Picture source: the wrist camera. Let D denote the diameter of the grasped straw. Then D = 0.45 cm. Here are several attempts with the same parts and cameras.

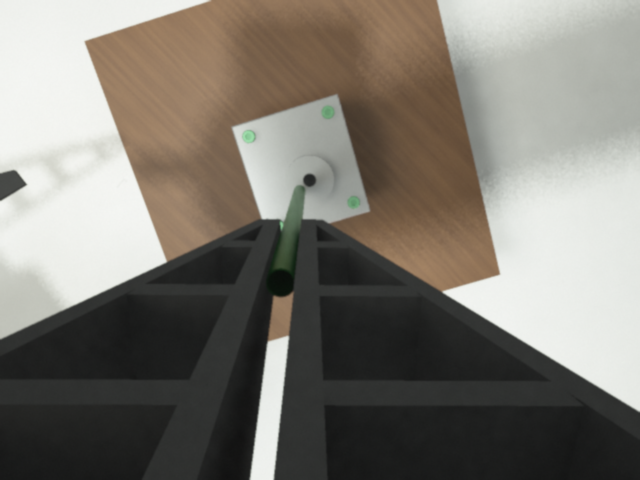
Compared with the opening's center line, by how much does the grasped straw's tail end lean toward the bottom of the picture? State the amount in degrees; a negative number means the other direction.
0
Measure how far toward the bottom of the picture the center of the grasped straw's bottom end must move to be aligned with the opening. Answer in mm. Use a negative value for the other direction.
-3.4
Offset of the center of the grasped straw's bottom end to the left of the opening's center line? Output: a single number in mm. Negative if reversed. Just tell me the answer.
3.8

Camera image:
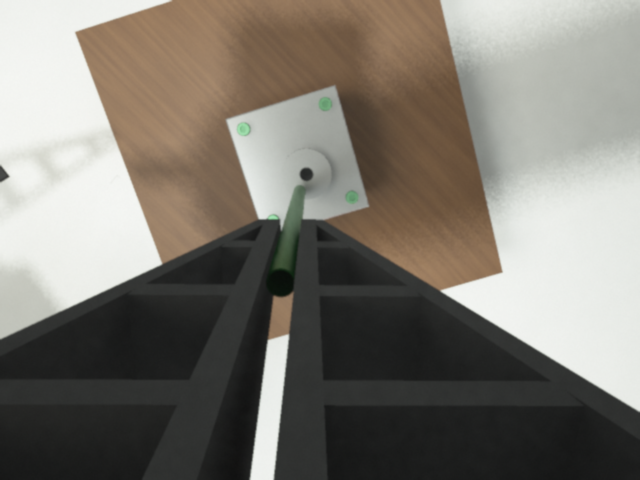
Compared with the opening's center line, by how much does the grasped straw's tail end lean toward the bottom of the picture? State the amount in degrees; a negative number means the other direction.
0
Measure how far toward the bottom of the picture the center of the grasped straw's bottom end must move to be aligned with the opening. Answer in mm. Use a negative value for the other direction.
-6.2
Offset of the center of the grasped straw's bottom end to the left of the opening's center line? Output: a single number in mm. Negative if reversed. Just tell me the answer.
2.6

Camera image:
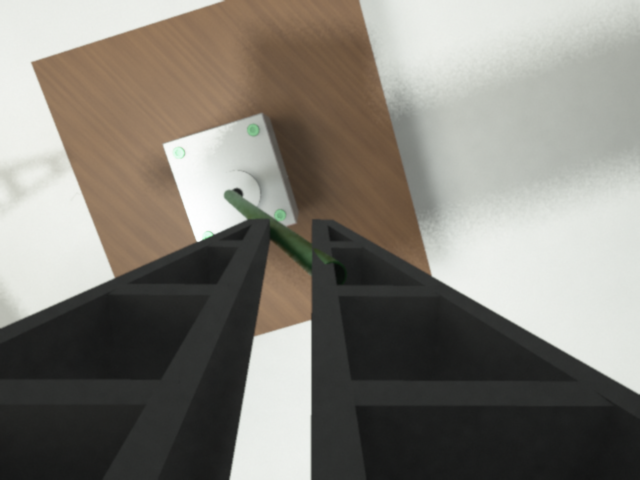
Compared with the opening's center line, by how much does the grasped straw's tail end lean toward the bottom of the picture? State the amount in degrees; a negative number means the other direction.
0
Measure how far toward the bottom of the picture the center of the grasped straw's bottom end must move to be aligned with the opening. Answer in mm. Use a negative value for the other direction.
1.4
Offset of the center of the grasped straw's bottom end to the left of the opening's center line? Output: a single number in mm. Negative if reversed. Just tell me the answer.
-0.1

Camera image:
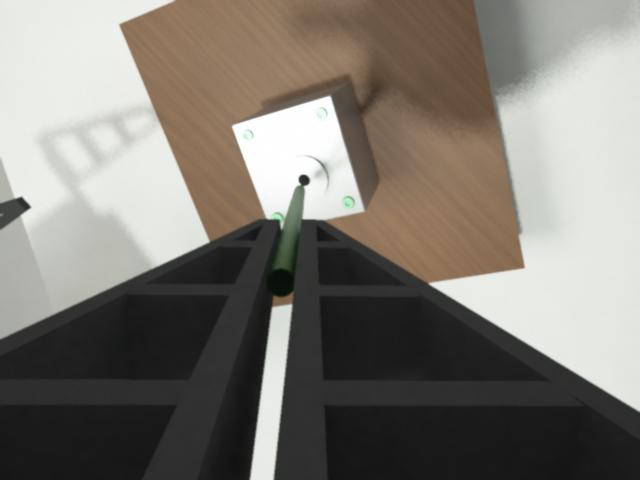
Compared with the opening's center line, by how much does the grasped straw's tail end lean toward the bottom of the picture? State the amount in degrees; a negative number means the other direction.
-13
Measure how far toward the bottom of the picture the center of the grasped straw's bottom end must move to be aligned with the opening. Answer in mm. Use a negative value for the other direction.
-0.6
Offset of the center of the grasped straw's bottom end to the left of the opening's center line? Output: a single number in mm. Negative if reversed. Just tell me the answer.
-1.5

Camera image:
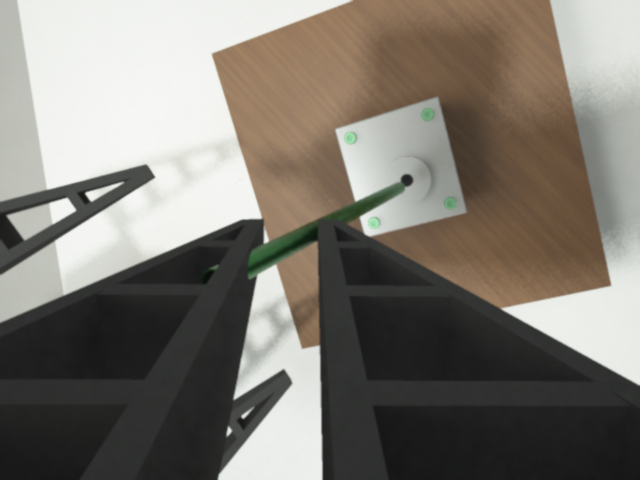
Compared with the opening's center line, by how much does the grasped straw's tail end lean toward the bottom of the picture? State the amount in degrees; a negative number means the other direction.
2
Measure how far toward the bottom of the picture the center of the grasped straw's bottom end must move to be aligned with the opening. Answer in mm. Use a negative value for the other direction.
-1.3
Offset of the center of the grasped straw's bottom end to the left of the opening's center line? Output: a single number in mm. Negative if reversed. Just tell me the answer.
1.9

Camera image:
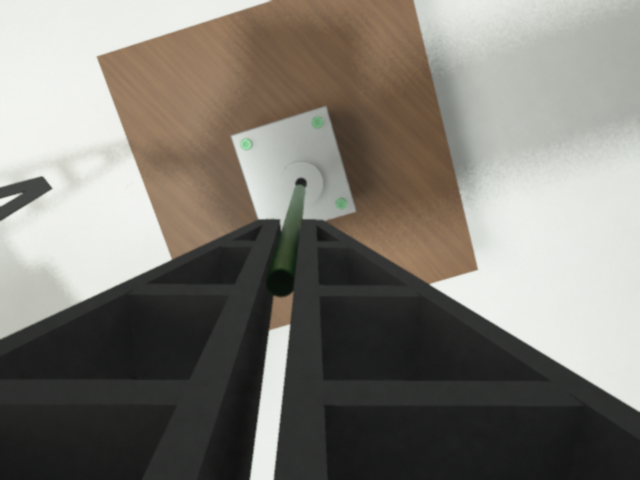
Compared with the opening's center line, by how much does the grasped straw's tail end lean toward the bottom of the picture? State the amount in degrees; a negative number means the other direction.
0
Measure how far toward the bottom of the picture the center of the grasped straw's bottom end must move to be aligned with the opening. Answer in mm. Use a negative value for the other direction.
0.0
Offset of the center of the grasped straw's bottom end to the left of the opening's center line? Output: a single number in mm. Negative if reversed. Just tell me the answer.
0.0

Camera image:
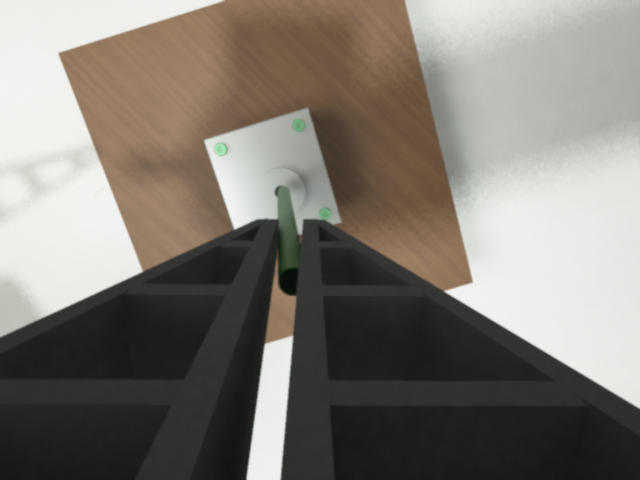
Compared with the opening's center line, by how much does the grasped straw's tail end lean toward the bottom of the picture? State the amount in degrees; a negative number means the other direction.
0
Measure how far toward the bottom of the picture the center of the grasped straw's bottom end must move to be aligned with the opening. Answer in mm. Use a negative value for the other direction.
1.1
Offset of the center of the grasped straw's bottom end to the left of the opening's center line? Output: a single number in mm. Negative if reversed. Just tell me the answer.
-1.2

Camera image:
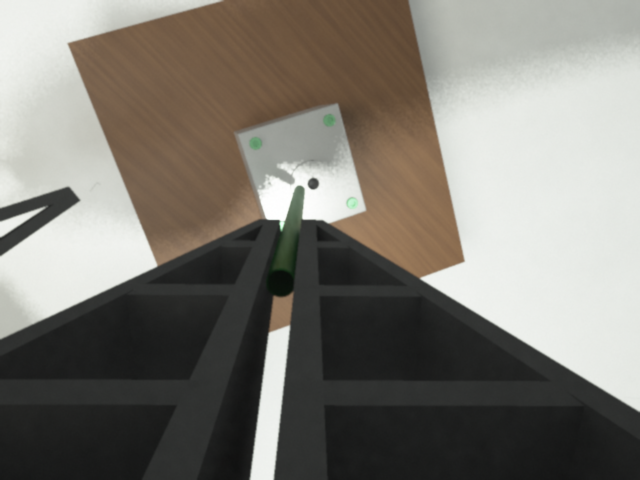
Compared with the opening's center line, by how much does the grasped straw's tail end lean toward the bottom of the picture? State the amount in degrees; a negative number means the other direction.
-1
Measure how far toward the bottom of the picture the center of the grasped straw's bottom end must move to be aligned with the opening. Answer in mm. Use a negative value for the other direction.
-0.1
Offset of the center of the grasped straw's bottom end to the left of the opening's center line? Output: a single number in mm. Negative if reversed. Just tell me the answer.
9.1
